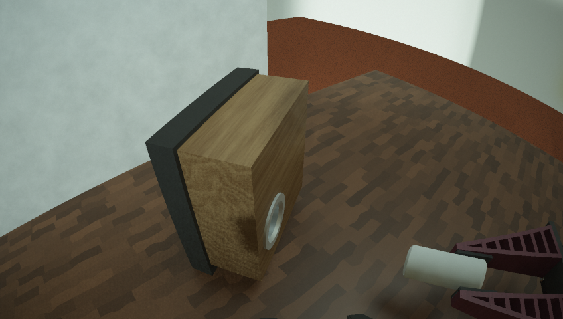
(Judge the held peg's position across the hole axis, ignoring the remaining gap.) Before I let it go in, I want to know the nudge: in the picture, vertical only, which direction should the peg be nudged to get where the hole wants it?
Up
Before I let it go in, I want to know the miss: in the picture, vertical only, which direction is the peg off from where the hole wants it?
Down
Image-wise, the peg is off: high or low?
Low
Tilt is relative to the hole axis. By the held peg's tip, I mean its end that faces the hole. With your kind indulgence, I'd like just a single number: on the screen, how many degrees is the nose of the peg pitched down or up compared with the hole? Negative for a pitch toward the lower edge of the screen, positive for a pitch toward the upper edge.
+3°
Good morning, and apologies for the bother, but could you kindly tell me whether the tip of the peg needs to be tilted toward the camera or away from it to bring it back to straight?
Toward
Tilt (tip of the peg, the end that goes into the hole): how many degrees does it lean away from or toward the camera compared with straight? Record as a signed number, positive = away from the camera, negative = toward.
20°
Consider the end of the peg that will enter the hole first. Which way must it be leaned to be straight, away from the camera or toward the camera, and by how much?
Toward the camera, 20°
